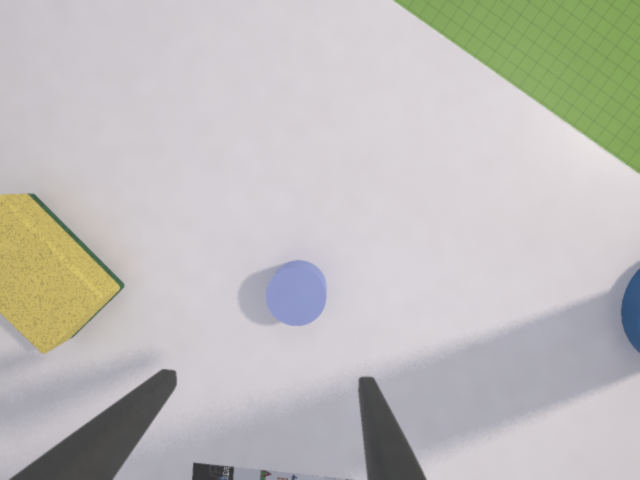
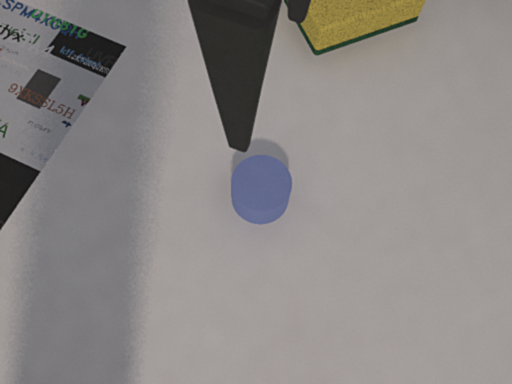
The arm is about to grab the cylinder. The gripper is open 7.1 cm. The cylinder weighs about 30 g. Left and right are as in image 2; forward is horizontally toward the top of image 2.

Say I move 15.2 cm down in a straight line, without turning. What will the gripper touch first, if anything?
The table
